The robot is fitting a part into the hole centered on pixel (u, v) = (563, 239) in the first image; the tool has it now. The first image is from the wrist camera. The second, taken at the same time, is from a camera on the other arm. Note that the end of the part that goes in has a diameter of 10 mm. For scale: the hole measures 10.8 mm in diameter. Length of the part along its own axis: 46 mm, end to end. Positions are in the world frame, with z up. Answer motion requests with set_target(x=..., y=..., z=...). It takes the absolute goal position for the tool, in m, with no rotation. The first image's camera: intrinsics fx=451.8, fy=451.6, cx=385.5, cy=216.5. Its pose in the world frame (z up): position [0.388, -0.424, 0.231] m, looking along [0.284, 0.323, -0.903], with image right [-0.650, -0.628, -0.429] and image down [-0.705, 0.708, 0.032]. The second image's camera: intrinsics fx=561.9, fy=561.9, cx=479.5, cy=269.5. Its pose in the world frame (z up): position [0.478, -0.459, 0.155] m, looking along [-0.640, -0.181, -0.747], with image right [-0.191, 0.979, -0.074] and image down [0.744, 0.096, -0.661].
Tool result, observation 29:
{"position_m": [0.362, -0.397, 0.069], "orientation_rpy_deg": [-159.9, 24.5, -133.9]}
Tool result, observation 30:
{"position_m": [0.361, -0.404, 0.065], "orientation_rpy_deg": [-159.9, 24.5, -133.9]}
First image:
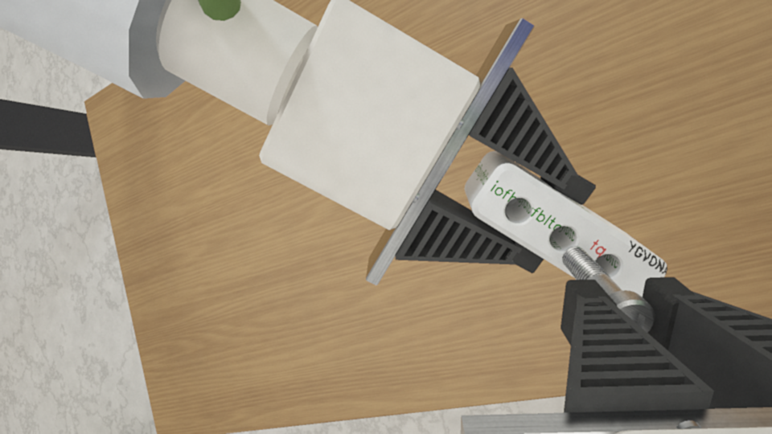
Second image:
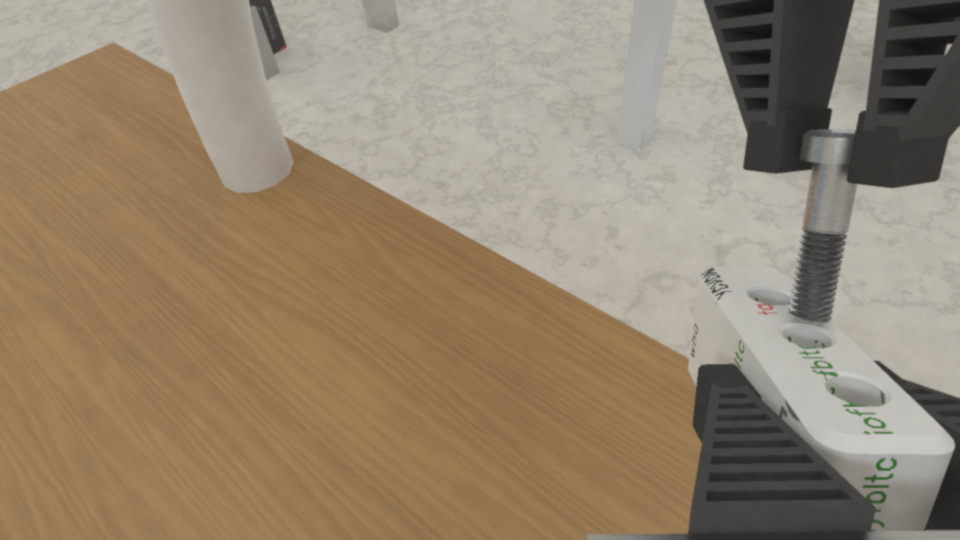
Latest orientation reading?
[-159.9, 24.5, -133.9]
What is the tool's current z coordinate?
0.065
